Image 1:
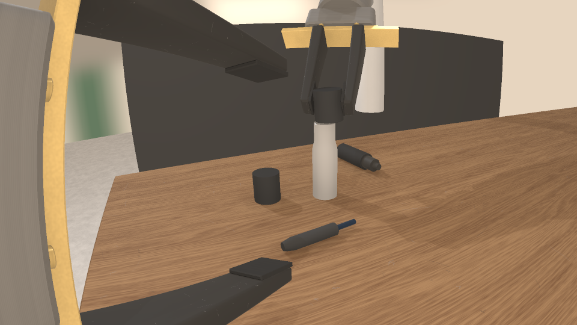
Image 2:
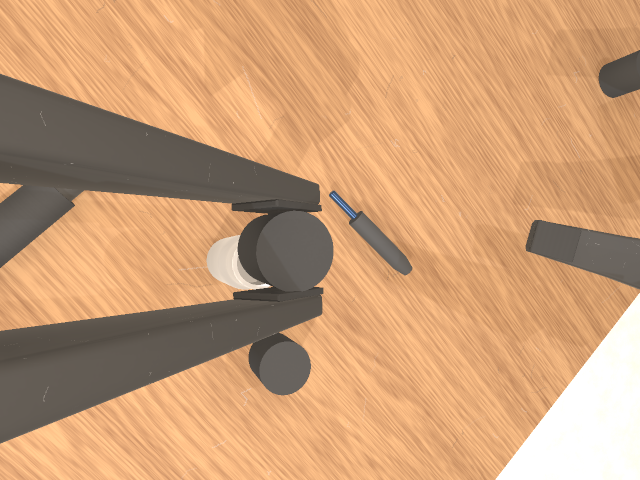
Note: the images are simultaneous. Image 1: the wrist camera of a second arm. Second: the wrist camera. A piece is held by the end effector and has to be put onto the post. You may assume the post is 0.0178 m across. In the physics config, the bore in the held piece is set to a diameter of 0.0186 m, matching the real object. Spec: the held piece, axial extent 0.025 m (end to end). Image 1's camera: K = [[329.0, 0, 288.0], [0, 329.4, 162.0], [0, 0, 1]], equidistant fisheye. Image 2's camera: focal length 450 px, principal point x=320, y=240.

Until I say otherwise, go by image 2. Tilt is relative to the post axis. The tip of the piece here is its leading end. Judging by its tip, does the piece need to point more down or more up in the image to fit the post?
down
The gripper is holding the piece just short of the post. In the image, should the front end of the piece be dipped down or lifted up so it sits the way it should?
down
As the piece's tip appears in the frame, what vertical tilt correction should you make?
Tip tilted down
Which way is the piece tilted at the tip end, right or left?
Left
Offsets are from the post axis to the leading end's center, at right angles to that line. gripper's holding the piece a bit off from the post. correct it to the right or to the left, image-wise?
to the left
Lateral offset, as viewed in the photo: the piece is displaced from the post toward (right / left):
Right
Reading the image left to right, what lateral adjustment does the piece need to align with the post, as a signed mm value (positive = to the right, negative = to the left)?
-3.8 mm
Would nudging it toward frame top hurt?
Yes
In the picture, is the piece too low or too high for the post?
It's too high in the picture.
